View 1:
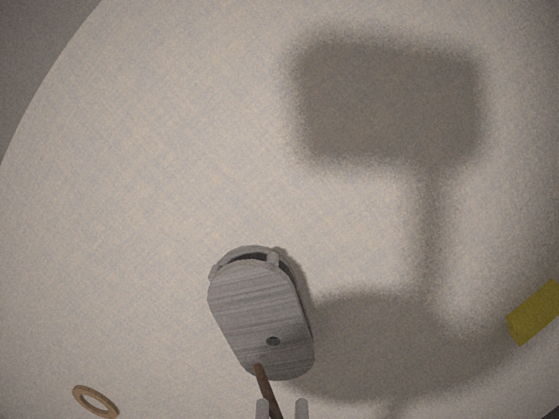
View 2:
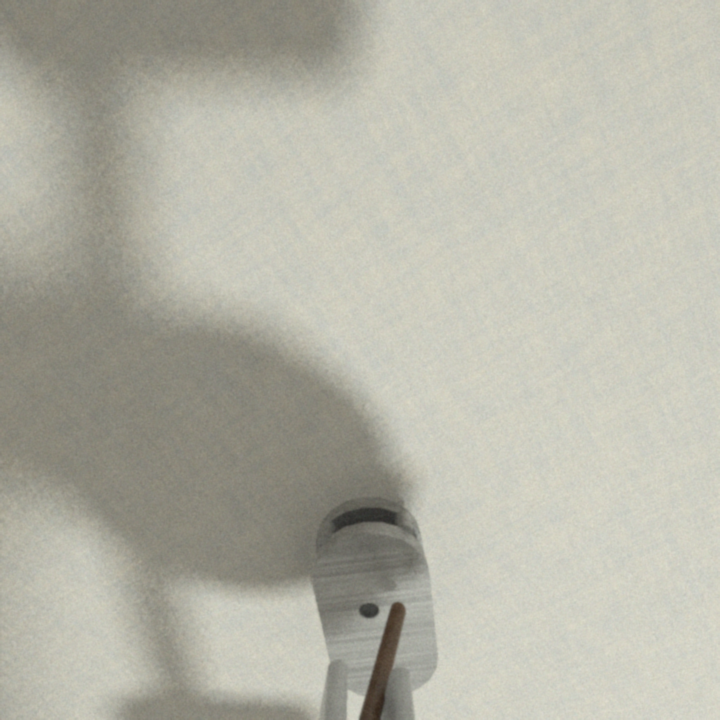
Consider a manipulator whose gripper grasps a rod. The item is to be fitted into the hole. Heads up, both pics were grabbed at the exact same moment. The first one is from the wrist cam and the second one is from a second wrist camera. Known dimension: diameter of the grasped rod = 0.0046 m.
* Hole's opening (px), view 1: x=273, y=341
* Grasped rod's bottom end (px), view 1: x=256, y=364
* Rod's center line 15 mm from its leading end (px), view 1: x=266, y=390
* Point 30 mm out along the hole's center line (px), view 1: x=270, y=399
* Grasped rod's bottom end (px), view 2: x=399, y=604
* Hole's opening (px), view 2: x=369, y=611
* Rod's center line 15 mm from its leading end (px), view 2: x=387, y=652
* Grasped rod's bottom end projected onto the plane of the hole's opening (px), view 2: x=397, y=589
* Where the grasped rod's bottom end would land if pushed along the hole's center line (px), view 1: x=257, y=355
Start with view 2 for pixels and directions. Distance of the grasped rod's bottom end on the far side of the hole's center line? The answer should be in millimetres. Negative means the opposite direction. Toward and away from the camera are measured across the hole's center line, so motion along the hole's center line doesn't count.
-7.8
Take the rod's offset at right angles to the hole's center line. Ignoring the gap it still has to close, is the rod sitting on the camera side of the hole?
Yes
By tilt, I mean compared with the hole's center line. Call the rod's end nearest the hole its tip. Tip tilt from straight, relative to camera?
4° away from the camera.
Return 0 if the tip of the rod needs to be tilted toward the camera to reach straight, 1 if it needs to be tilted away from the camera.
0
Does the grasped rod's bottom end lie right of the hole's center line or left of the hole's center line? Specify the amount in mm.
9.3 mm right
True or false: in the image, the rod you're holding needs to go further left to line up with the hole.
True
